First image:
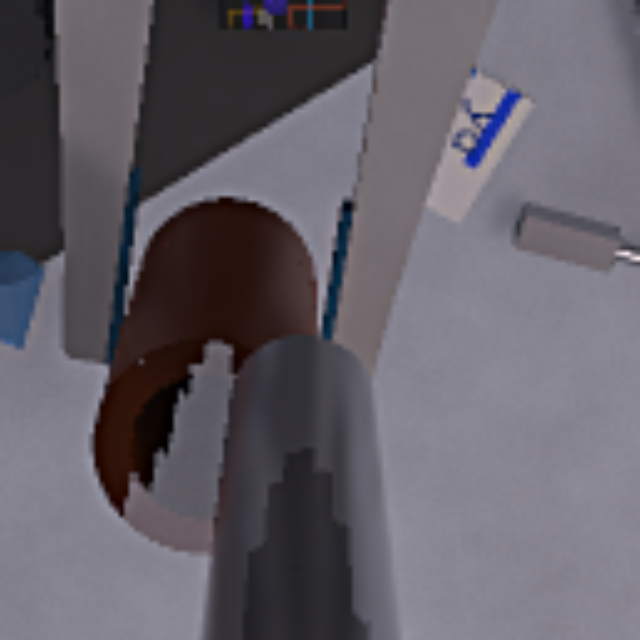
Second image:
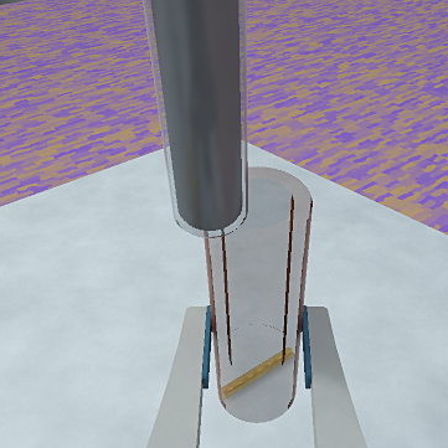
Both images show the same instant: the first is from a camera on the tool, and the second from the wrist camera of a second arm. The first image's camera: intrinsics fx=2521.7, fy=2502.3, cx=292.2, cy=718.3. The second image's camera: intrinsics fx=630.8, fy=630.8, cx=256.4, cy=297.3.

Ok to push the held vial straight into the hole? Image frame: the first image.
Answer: Not yet. Swing the held vial's back end 2° away from the camera, pivoting on its tip. Move the held vial 8 mm left and 6 mm away from the camera. Then slide it straight in.
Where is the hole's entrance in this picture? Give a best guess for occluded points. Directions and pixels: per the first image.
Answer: [205, 448]
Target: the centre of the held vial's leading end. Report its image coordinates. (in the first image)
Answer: [302, 404]
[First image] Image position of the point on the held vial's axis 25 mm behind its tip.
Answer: [302, 479]
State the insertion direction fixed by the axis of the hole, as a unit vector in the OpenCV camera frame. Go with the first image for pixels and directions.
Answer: [0.01, -0.39, 0.92]
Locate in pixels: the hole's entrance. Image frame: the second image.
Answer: [256, 201]
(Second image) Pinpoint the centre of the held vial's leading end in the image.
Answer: [210, 213]
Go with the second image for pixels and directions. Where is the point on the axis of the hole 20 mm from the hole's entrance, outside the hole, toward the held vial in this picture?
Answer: [256, 104]
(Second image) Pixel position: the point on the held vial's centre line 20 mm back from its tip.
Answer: [203, 114]
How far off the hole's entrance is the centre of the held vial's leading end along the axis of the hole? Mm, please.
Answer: 3 mm
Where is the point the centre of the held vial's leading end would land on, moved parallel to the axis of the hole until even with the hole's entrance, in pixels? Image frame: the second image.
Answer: [211, 225]
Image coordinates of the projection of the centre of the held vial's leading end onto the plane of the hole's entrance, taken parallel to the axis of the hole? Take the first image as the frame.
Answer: [303, 396]
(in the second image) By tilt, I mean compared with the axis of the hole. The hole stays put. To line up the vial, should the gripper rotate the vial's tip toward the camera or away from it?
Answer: Rotate the tip 2° toward the camera.
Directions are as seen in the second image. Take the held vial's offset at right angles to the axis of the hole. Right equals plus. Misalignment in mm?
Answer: -8 mm
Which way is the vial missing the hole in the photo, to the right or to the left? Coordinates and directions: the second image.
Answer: It's missing it to the left.
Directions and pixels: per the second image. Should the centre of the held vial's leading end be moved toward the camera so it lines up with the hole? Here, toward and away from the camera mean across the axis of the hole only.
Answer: no
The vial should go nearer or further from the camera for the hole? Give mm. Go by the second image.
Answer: Further, 6 mm.
